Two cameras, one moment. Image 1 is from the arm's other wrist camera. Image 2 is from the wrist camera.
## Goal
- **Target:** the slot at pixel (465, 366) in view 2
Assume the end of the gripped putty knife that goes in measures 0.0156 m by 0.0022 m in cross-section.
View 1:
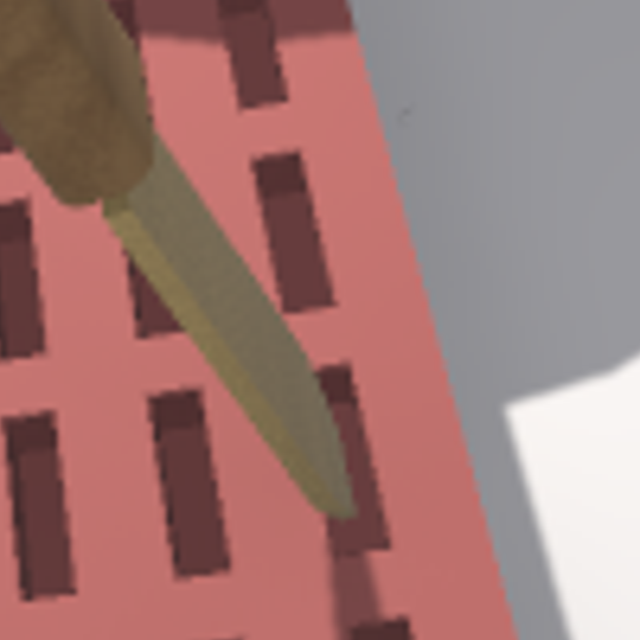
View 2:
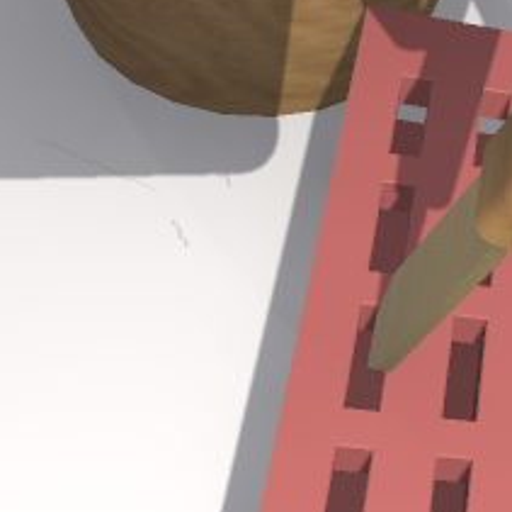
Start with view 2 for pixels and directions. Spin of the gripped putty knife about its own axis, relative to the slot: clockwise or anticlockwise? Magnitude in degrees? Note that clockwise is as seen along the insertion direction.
0°
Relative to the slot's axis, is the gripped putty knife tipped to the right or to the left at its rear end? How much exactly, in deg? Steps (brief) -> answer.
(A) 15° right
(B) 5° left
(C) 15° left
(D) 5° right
Tip at [375, 340]
50 mm back along its center line: [499, 205]
If it were straight, that would be at [407, 135]
The difference has a component of 103.9 px to the right
At about 7.97 px/mm, that's 103.9 / 7.97 = 13.0 mm
Its rear end leans asin(13.0 / 50) = 15° that way, so its tip points to the left
=> A
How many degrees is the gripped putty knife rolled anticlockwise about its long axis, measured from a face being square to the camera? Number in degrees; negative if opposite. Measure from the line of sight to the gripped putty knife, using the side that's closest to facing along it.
+30
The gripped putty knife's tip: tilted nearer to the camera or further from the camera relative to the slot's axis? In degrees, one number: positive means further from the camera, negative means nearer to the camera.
+8
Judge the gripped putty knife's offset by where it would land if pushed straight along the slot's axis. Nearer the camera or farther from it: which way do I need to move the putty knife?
Nearer the camera.
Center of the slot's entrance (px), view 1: [188, 480]
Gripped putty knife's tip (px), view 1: [341, 475]
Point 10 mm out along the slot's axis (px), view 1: [174, 434]
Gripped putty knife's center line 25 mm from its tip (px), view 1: [239, 327]
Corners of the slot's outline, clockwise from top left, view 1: [147, 396], [199, 388], [231, 570], [176, 578]
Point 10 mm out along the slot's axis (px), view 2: [473, 332]
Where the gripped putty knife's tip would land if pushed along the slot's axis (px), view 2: [375, 343]
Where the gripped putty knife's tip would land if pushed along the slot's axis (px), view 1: [342, 479]
